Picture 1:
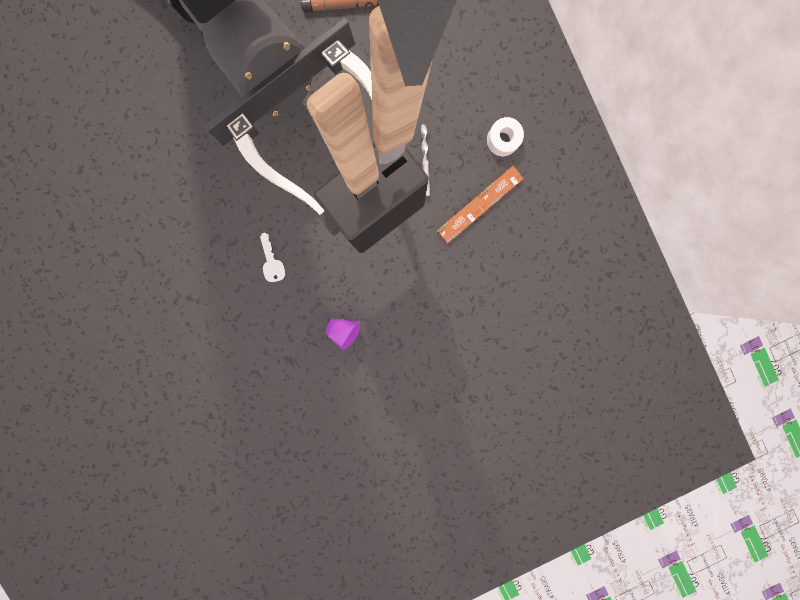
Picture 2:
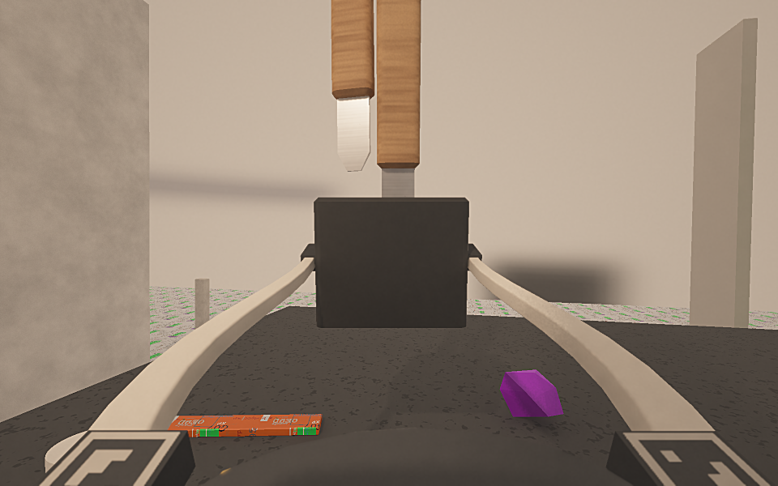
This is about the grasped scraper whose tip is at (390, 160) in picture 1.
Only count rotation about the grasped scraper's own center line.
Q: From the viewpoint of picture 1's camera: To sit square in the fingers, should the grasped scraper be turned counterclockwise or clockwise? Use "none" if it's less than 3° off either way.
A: Clockwise
